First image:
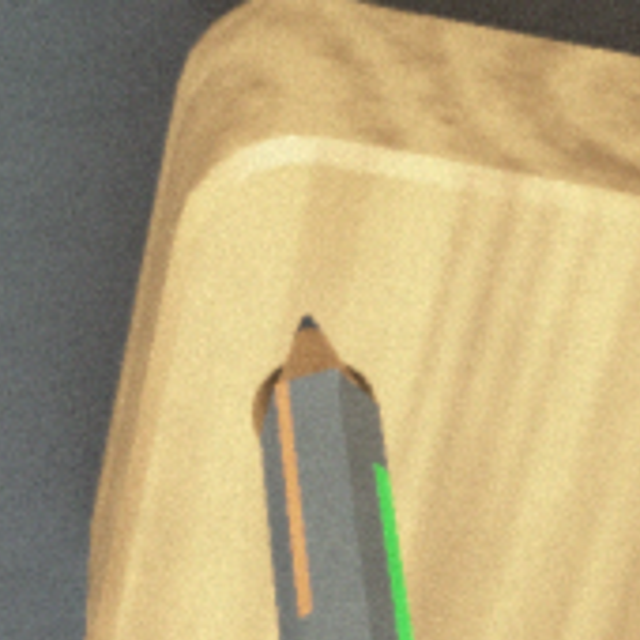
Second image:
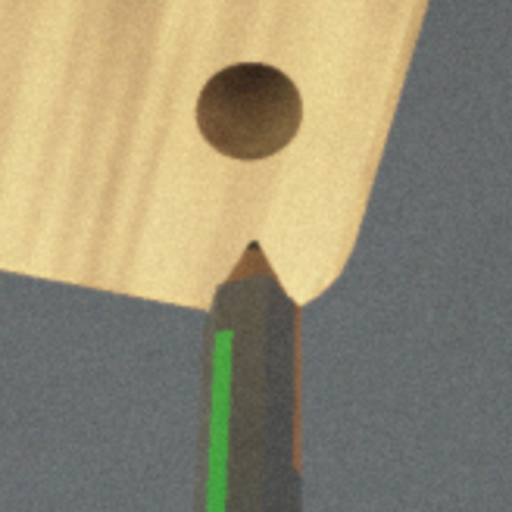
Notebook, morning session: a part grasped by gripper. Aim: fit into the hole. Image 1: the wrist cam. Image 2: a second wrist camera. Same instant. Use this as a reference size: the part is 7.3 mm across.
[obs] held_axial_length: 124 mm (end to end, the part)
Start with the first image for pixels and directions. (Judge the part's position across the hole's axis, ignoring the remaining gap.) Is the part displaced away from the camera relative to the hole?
No

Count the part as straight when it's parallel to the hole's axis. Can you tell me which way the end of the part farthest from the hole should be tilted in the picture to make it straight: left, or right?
Left

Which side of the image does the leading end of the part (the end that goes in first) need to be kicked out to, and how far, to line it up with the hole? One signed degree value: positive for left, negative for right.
-2°

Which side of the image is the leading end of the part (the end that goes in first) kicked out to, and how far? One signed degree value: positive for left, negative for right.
2°

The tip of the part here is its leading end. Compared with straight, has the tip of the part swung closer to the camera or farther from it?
closer

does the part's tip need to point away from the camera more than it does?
yes
